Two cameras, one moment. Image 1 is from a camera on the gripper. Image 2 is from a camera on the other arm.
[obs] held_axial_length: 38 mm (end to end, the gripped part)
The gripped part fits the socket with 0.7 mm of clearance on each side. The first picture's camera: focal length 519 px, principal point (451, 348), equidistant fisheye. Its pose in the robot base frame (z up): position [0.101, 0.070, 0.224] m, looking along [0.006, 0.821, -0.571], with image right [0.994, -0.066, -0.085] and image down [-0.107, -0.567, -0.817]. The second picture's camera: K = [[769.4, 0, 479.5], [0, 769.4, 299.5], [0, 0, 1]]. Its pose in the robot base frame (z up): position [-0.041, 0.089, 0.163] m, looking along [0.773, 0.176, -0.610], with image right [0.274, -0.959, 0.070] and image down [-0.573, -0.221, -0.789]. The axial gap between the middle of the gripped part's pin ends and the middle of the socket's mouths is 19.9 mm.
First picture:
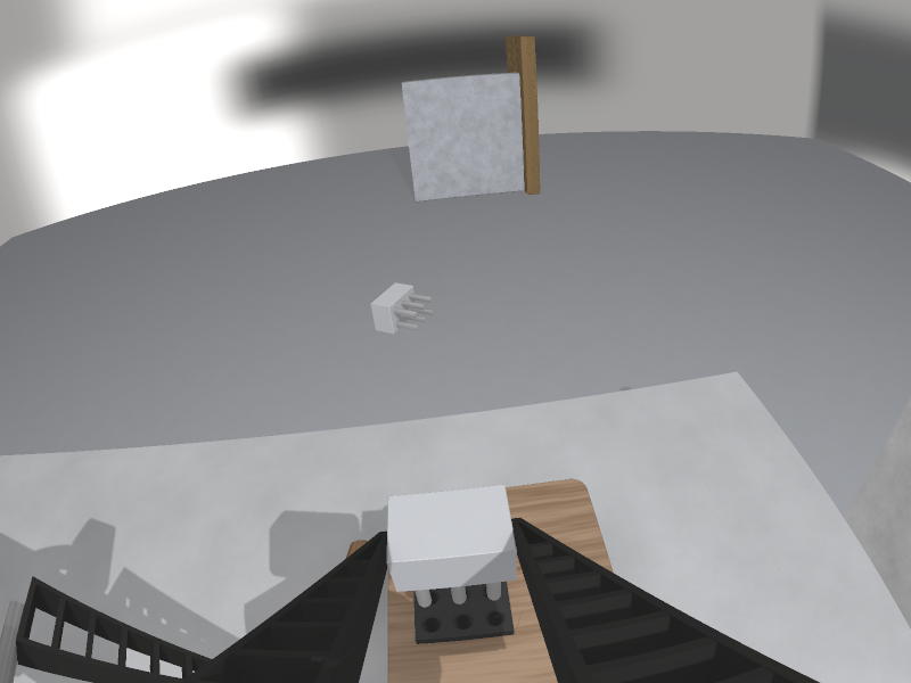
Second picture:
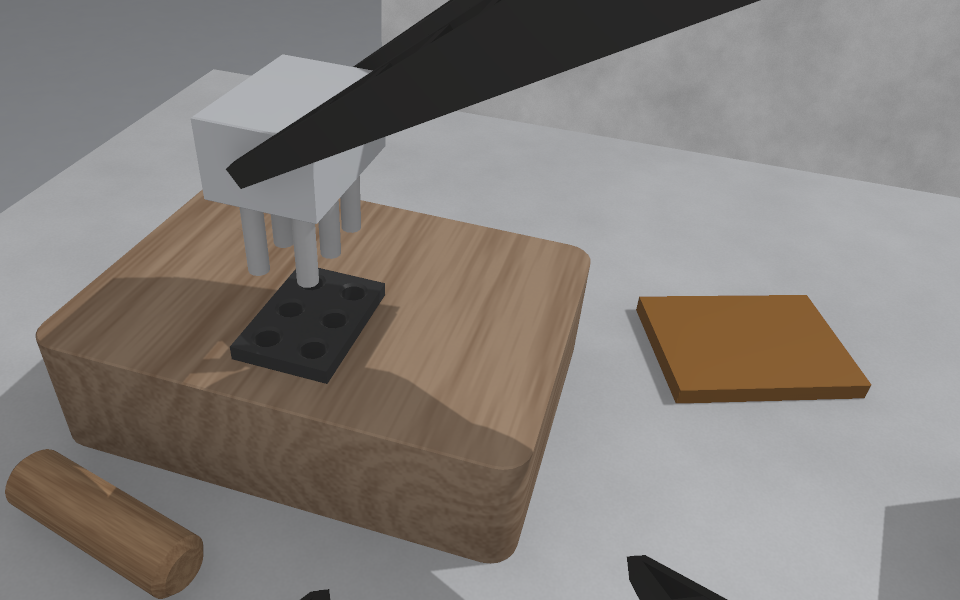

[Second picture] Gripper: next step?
It's lined up and straight, so guide it straight in.
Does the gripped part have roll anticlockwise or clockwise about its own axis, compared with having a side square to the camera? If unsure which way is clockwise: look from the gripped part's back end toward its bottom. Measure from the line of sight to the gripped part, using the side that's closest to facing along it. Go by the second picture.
Clockwise
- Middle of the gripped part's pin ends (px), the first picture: (458, 583)
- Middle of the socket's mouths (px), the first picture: (462, 607)
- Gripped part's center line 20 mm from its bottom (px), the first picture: (453, 554)
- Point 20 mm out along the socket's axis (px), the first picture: (458, 583)
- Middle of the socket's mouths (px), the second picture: (312, 313)
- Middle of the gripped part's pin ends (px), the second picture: (307, 247)
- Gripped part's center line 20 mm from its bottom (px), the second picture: (301, 172)
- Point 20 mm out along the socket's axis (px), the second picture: (306, 247)
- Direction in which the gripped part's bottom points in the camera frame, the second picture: [-0.07, 0.79, 0.61]
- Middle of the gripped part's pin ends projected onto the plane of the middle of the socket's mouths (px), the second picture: (312, 313)
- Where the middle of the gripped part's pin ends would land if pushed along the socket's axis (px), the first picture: (462, 608)
